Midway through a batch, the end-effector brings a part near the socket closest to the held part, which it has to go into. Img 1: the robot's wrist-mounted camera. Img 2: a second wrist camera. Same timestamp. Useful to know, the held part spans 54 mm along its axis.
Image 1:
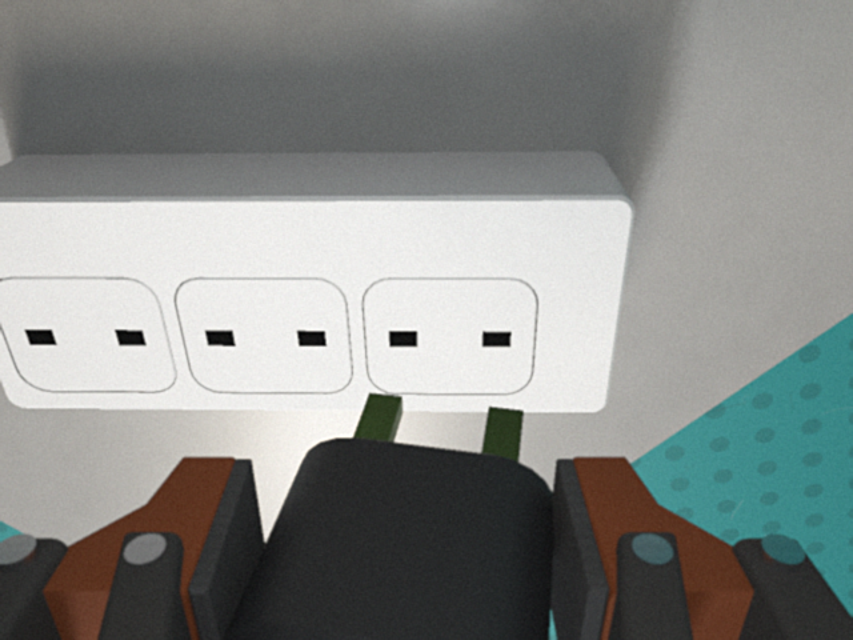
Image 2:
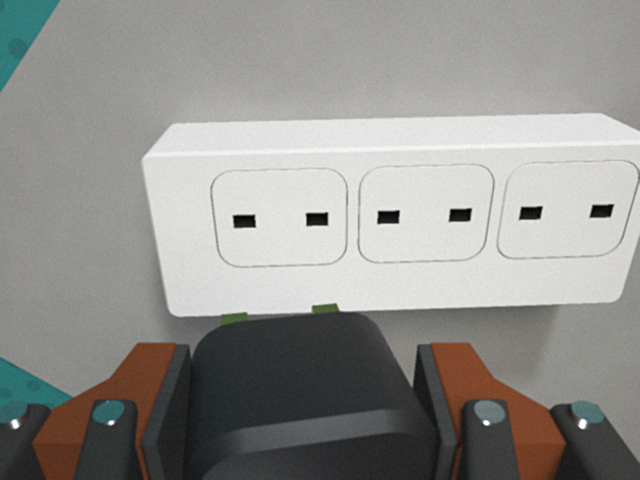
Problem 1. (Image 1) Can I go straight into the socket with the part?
No. Swing the part's back end 8° to the right and 6° nearer to the camera, pivoting on its tip. Shift the part 0.7 mm to the right and 8.2 mm further from the camera. Then guide it straight in.

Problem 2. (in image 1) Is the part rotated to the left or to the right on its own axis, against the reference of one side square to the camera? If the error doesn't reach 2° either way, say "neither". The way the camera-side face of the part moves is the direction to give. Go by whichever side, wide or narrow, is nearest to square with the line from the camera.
left
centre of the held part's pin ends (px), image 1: (445, 407)
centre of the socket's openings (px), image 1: (449, 339)
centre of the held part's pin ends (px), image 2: (279, 314)
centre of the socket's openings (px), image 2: (280, 220)
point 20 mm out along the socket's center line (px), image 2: (278, 252)
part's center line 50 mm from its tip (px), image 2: (314, 471)
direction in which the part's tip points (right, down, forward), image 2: [-0.18, -0.36, 0.91]
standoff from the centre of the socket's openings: 37.1 mm
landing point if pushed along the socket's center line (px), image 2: (284, 244)
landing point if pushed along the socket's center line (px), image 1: (447, 308)
